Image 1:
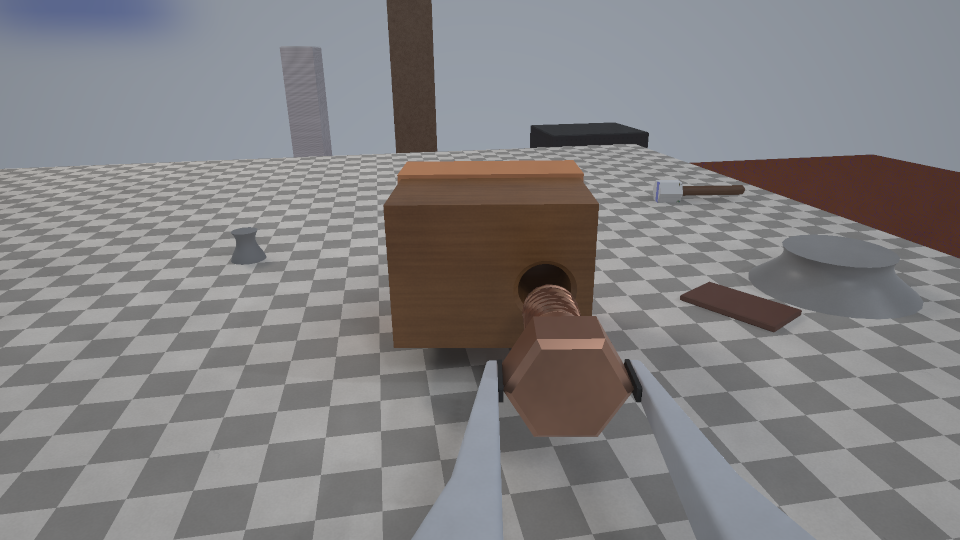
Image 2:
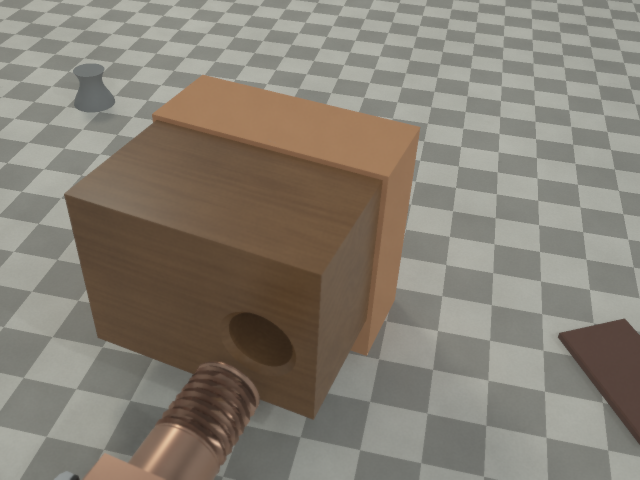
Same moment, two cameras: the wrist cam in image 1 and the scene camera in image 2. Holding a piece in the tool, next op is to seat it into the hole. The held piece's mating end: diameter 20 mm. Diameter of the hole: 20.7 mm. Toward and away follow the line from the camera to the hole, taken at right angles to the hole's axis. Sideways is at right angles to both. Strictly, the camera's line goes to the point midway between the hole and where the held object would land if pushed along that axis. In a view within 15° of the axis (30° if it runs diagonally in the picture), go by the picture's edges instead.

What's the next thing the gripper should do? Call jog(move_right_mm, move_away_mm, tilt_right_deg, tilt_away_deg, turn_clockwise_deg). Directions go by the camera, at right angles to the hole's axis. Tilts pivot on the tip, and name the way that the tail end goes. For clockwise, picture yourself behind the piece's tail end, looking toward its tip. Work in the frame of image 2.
jog(0.1, 0.2, 0, 0, 0)
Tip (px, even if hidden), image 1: [549, 308]
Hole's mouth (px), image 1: [545, 290]
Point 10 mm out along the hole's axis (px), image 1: [547, 301]
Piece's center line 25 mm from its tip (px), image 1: [557, 342]
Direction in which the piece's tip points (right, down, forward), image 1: [0.01, -0.36, 0.93]
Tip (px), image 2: [228, 386]
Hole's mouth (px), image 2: [257, 344]
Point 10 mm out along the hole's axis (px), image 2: [240, 369]
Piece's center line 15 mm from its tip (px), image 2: [200, 428]
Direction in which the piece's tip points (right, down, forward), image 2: [0.39, -0.57, 0.72]
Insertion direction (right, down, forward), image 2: [0.39, -0.57, 0.72]
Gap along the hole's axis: 17 mm
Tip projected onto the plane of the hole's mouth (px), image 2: [257, 344]
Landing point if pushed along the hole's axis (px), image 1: [545, 290]
